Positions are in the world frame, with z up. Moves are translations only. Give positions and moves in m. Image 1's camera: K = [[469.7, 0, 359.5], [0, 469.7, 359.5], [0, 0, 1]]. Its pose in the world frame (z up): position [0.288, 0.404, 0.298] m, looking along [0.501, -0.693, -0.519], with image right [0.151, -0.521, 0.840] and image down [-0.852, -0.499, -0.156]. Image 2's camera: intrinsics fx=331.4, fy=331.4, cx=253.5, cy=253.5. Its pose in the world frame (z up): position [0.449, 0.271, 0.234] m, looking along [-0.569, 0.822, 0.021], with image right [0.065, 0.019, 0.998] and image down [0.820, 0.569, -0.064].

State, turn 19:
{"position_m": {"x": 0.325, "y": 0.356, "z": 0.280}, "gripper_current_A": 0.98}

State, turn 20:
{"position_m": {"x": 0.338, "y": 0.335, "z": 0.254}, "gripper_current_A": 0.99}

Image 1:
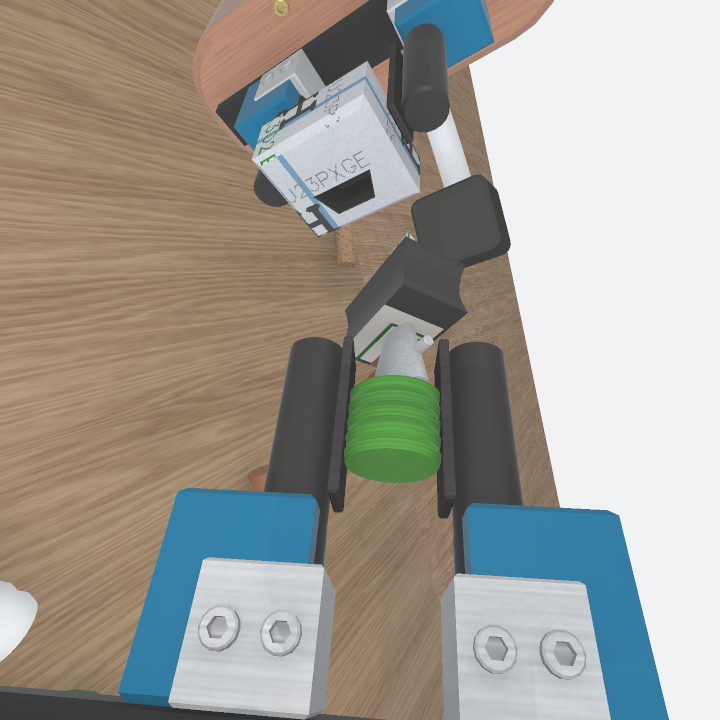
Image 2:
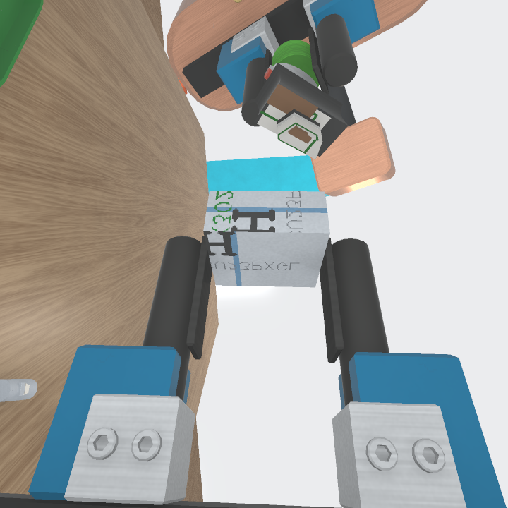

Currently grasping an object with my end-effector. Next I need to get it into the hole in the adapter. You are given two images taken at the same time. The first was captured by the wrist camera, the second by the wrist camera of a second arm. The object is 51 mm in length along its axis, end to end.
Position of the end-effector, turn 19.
{"x": 0.325, "y": 0.356, "z": 0.280}
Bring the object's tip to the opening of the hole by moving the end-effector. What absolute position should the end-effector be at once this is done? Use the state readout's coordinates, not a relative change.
{"x": 0.355, "y": 0.344, "z": 0.242}
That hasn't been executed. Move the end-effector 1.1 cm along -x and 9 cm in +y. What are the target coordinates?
{"x": 0.327, "y": 0.425, "z": 0.254}
